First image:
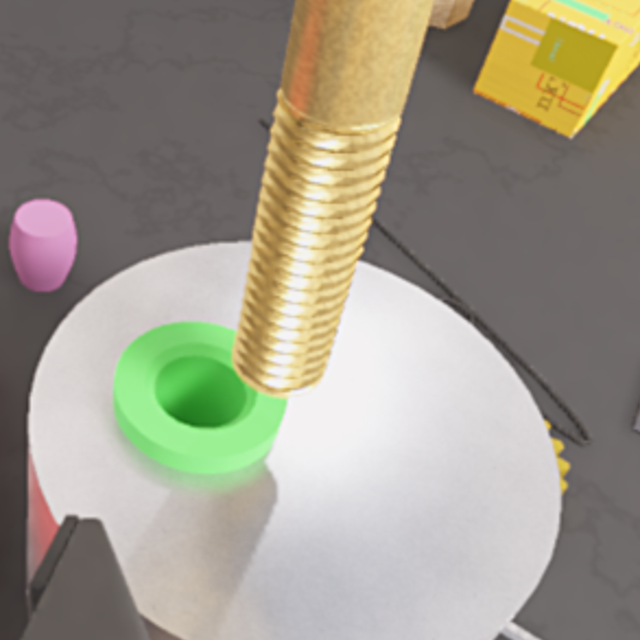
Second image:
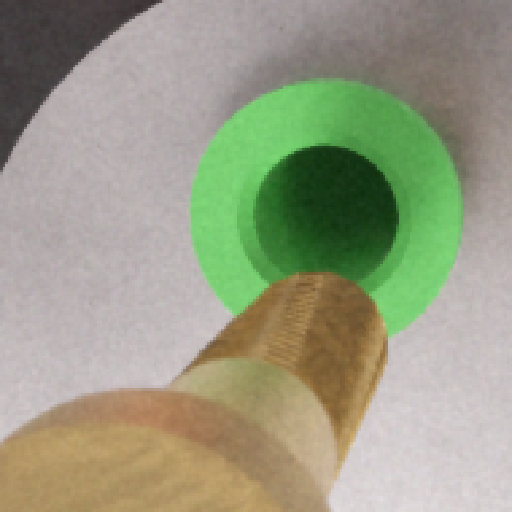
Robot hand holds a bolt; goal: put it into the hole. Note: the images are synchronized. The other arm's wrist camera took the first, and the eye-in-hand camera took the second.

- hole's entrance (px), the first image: [201, 385]
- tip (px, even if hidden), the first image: [278, 363]
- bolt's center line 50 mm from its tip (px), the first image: [327, 156]
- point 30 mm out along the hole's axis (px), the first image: [224, 286]
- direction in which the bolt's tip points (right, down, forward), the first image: [-0.06, 0.69, 0.73]
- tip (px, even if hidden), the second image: [316, 342]
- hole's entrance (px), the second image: [323, 219]
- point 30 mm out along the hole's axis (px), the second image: [287, 260]
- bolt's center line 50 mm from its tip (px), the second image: [257, 428]
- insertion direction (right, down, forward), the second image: [0.10, -0.18, 0.98]
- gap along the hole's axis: 13.4 mm
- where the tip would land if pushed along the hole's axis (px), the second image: [330, 320]
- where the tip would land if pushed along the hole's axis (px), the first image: [265, 404]
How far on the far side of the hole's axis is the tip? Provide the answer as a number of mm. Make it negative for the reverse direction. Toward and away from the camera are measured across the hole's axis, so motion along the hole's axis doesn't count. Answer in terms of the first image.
-0.5
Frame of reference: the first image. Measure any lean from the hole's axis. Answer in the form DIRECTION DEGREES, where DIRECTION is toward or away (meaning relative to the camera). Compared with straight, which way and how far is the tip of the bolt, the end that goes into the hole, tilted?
toward 1.9
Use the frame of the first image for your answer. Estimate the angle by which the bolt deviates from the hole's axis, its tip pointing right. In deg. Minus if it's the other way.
+3.0
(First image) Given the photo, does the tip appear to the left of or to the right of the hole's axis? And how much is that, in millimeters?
right, 14.3 mm
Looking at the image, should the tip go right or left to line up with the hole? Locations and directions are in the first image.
left
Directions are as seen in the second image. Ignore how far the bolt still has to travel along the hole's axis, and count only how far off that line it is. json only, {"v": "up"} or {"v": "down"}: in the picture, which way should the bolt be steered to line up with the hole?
{"v": "up"}
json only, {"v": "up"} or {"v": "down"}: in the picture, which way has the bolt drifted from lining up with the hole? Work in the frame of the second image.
{"v": "down"}
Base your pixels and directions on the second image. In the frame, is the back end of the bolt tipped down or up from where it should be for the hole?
up
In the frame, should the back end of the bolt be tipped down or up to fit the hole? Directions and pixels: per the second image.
down
